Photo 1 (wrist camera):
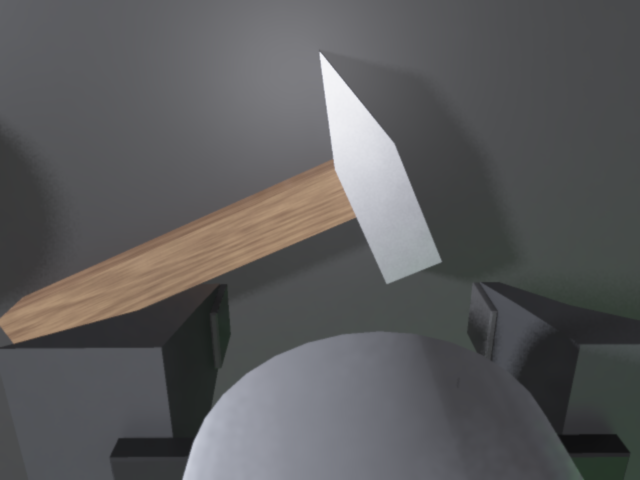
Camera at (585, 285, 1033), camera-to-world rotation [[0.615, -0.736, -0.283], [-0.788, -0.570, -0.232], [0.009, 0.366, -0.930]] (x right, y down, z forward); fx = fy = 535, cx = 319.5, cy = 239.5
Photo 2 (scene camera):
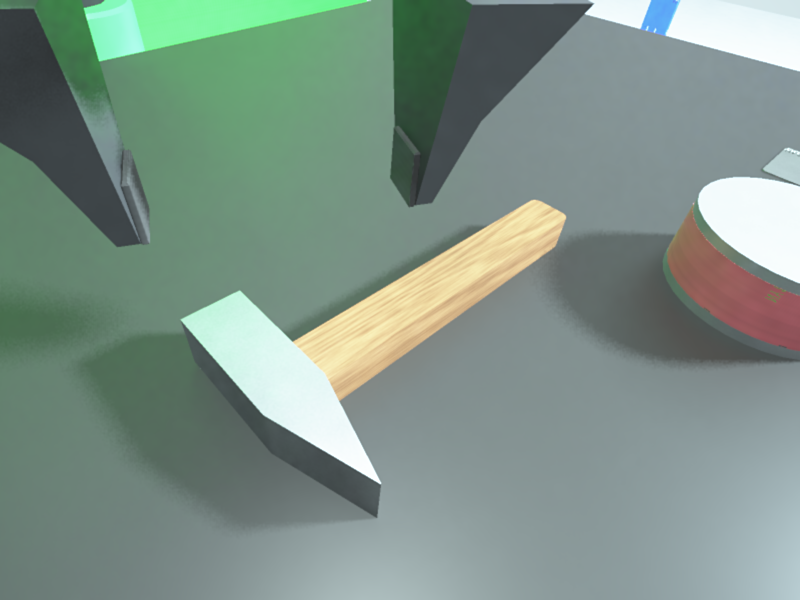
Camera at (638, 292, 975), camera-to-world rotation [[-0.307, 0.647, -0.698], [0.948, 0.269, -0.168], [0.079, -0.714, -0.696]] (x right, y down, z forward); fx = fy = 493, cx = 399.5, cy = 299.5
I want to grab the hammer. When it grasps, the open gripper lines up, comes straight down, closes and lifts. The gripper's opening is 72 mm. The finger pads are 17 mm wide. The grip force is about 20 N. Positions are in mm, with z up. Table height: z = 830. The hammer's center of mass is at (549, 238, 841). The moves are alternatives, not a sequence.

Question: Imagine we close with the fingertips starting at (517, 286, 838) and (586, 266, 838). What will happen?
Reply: It's held firmly, and lifts cleanly.

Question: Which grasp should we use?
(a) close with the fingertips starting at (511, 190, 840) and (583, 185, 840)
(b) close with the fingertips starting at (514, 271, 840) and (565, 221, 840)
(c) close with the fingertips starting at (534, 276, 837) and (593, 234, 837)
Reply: (c)

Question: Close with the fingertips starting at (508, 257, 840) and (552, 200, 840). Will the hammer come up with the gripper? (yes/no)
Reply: no

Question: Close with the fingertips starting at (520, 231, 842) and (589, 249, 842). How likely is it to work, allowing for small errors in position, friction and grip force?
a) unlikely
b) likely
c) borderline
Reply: c

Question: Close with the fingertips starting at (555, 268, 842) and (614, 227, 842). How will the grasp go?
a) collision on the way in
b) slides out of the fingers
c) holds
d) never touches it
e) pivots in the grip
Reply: c
